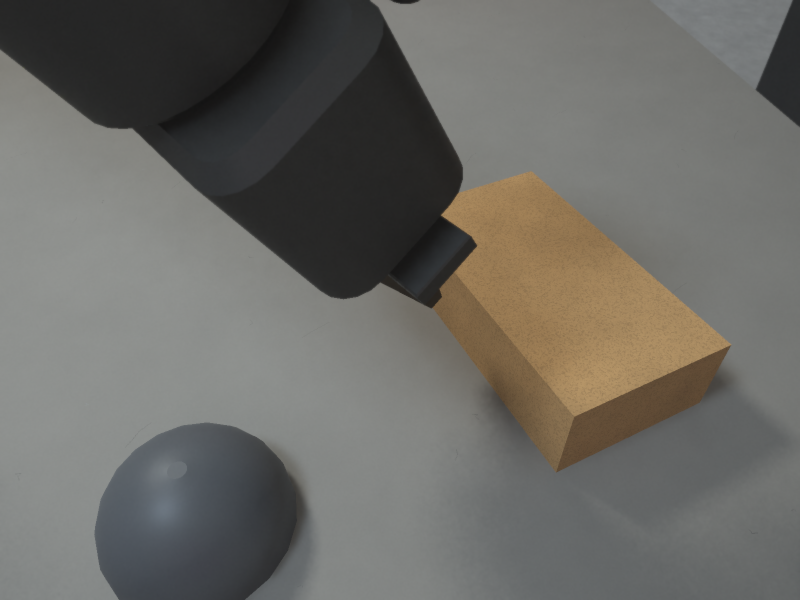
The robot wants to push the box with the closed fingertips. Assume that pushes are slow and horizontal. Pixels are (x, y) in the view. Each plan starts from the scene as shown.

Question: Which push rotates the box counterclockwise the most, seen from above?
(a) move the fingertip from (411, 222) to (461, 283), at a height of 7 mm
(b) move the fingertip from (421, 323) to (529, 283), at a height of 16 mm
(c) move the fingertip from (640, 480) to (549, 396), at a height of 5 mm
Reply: (a)

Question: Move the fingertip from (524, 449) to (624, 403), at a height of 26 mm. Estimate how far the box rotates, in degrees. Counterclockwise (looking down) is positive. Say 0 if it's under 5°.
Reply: 15

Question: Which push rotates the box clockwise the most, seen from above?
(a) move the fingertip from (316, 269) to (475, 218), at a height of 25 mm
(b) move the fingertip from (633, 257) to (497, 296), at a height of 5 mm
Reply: (a)
